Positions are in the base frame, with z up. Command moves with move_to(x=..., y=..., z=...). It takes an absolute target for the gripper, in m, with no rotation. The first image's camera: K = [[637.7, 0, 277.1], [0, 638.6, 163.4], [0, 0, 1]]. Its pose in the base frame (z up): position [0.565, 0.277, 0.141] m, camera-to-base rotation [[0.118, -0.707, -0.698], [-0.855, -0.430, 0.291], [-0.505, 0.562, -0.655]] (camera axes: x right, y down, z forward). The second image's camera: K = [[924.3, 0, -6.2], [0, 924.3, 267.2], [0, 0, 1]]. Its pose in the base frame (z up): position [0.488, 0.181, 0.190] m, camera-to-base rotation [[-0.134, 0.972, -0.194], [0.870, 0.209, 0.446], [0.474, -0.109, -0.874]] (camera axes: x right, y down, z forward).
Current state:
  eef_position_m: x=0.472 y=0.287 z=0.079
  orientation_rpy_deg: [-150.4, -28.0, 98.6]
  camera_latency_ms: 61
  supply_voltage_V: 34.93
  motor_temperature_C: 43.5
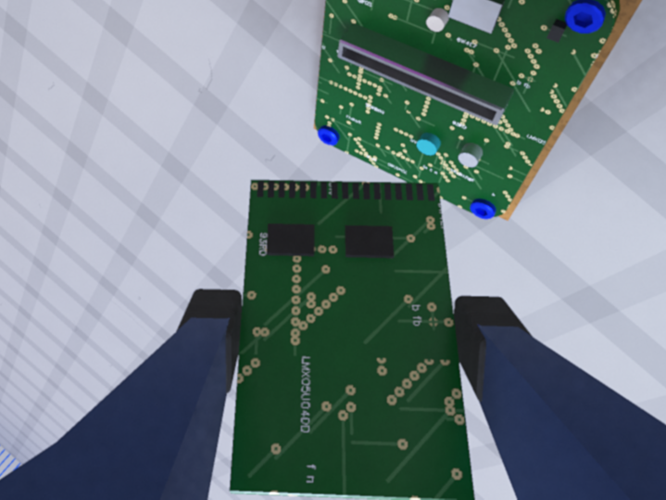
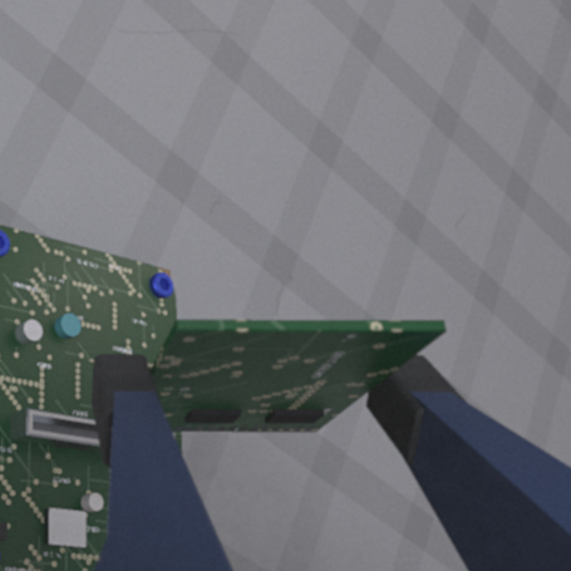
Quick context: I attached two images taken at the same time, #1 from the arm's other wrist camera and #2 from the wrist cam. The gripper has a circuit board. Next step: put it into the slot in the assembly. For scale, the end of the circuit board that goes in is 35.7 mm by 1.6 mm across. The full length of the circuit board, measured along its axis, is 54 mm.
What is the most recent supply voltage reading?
34.93 V
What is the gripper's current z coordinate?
0.079
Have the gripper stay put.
move_to(x=0.472, y=0.287, z=0.079)
